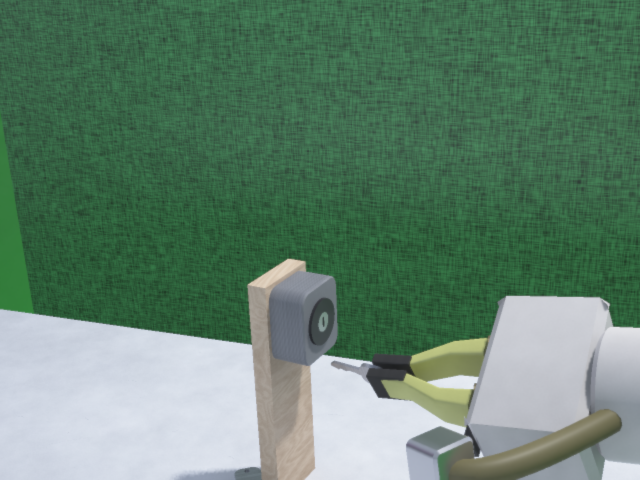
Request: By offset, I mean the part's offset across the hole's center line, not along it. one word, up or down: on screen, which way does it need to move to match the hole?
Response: up

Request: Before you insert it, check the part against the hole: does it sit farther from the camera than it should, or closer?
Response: Farther

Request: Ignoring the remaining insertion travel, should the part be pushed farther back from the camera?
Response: No.
